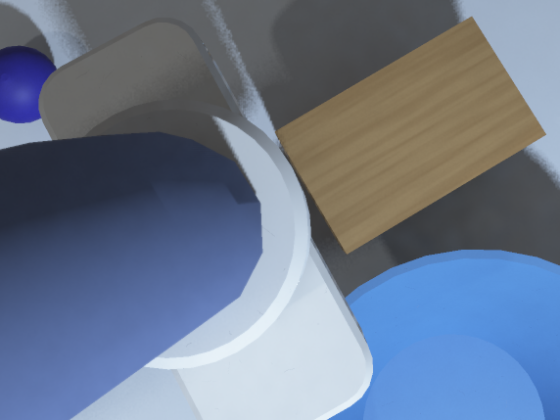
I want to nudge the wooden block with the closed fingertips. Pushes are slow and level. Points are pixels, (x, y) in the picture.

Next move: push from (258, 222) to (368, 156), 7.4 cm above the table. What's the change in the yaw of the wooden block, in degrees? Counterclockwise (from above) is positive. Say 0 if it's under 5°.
0
